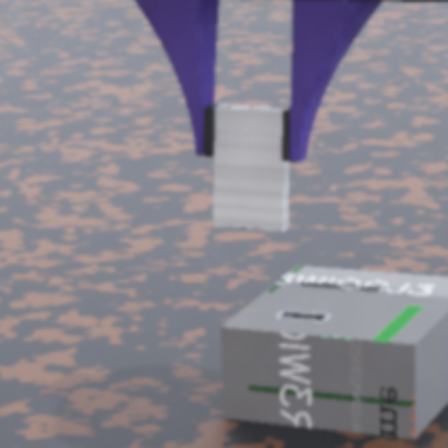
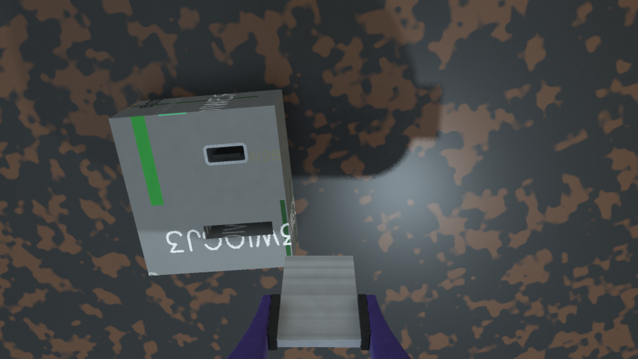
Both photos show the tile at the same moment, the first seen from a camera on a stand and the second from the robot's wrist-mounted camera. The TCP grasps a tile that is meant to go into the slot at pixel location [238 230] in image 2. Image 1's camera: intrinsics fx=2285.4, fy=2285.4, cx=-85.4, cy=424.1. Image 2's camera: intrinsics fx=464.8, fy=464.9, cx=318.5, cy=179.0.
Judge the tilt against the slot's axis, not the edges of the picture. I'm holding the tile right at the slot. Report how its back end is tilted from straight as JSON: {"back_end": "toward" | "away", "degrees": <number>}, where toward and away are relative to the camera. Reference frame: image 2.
{"back_end": "away", "degrees": 7.7}
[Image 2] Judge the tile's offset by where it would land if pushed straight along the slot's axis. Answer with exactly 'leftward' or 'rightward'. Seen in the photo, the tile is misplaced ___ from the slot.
rightward
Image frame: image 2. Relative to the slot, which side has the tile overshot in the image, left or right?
Right
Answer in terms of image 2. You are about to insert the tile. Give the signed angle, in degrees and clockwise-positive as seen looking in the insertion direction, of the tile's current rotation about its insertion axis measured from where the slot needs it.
+4.8°
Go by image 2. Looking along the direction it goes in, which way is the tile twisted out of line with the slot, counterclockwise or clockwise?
It's twisted 4.8° clockwise out of line.
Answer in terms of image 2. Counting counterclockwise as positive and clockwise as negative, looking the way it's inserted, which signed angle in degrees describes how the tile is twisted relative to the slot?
-4.8°
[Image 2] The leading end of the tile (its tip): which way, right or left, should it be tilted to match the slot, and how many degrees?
Right, 2.2°
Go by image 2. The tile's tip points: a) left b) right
a
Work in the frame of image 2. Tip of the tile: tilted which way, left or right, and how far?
2.2° to the left
